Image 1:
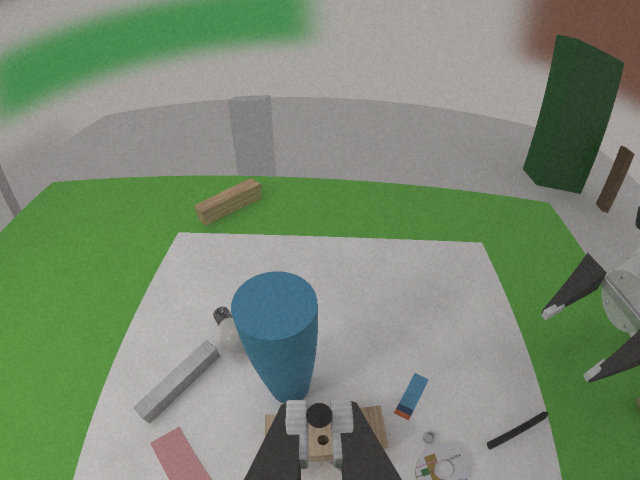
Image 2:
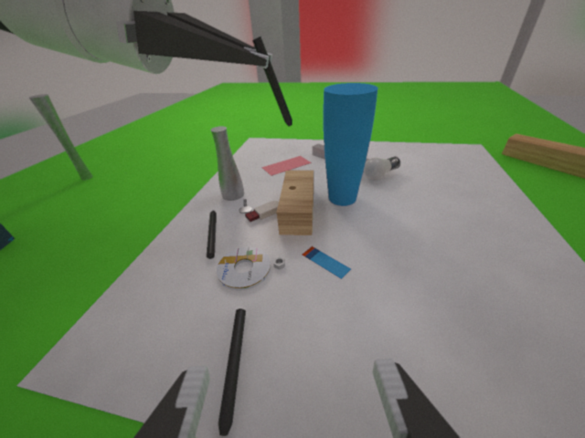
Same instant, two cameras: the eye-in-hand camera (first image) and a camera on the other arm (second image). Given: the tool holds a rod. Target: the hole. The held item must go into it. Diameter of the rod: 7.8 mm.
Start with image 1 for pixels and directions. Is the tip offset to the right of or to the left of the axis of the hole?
left

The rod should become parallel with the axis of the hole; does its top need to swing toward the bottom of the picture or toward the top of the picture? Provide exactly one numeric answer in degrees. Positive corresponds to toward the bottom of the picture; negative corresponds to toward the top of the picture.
-19

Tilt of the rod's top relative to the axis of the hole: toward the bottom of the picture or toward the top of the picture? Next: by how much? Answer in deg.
down, 19 deg

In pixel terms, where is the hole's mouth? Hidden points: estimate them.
(323, 440)

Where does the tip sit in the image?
(319, 411)

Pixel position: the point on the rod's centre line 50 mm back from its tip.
(319, 413)

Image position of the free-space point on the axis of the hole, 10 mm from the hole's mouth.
(323, 436)

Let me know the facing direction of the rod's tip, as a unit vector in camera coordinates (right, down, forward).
[0.00, 0.50, 0.87]

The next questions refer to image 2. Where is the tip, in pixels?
(290, 125)

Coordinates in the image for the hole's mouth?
(292, 187)

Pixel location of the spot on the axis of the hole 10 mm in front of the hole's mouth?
(292, 179)

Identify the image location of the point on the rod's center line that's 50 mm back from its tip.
(268, 68)

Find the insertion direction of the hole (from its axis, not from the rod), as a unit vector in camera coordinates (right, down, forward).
[0.05, 0.79, 0.61]

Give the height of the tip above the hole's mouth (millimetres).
65.4 mm

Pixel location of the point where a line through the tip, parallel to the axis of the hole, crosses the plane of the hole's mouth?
(293, 186)

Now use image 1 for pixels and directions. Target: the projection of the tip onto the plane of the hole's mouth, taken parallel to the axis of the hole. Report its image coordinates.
(319, 438)

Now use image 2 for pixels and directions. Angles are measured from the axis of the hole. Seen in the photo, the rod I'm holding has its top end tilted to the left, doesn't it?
Yes

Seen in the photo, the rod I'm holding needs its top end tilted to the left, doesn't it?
No
